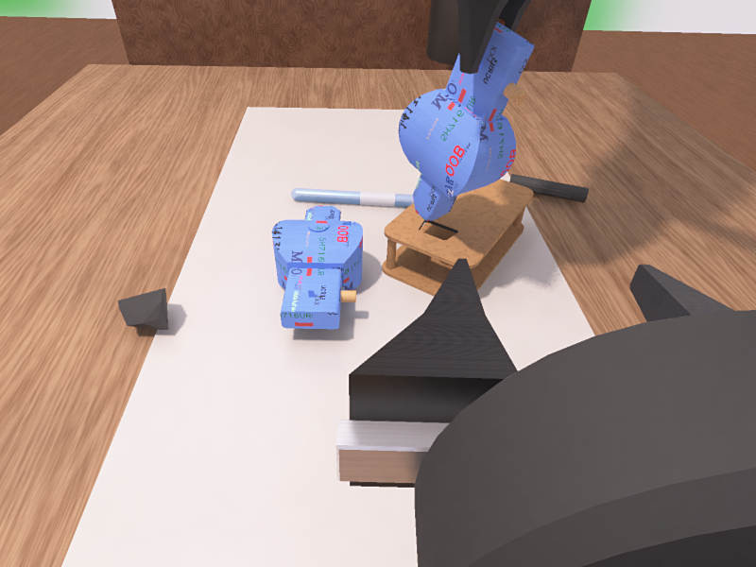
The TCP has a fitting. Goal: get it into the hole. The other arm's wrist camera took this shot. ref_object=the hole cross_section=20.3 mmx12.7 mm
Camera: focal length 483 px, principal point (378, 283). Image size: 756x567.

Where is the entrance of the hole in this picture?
(437, 230)
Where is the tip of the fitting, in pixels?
(424, 214)
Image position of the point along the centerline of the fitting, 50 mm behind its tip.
(461, 129)
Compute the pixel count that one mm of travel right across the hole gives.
1.9
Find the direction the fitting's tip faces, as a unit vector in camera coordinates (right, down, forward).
[-0.26, 0.67, 0.70]
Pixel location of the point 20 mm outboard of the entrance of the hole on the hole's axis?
(441, 197)
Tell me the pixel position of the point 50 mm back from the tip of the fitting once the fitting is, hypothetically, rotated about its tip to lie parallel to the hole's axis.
(435, 121)
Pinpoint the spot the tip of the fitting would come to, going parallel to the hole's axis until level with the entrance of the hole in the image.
(422, 229)
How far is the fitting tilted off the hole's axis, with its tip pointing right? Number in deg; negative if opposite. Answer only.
-14
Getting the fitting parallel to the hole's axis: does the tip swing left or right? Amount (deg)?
Right, 14°
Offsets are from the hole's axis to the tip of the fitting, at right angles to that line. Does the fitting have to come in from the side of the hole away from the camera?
No
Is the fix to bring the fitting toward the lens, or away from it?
Away from the lens, 1.5 mm.
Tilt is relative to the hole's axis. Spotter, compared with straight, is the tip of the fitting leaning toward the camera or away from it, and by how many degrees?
Away from the camera, 4°
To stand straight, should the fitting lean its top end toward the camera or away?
away
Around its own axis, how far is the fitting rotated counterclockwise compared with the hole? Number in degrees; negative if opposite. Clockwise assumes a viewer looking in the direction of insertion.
-17
